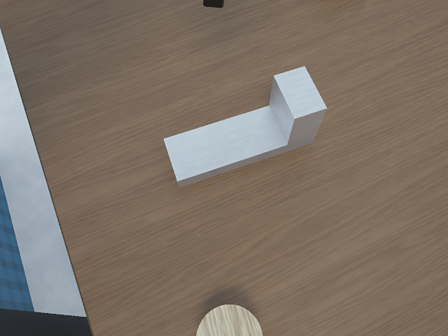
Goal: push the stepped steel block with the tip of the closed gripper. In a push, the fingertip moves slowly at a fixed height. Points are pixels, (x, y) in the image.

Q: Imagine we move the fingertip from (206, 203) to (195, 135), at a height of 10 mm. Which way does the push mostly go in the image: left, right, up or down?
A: up

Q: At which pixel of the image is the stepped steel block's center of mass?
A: (261, 127)

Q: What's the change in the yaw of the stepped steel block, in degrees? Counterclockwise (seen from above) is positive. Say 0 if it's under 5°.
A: -32
